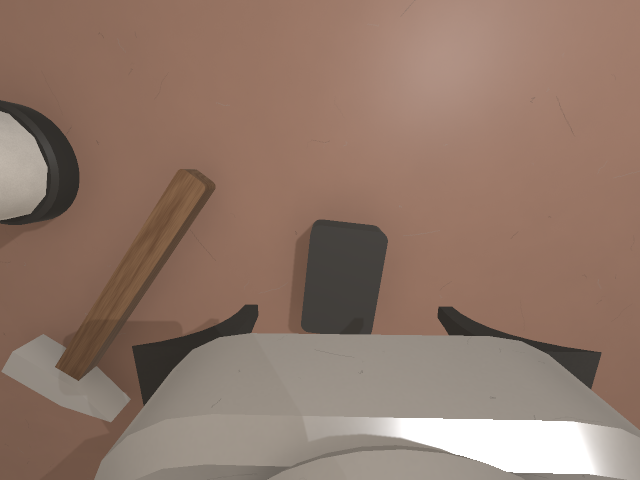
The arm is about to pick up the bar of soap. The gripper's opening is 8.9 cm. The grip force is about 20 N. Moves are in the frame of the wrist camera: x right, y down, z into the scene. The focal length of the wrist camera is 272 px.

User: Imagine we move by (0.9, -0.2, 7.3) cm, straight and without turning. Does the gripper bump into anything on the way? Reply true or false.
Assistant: false

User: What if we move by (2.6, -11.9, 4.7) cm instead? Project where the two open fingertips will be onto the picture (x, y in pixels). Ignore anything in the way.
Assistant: (313, 114) and (447, 113)

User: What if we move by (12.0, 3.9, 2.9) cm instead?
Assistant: (466, 361) and (617, 363)
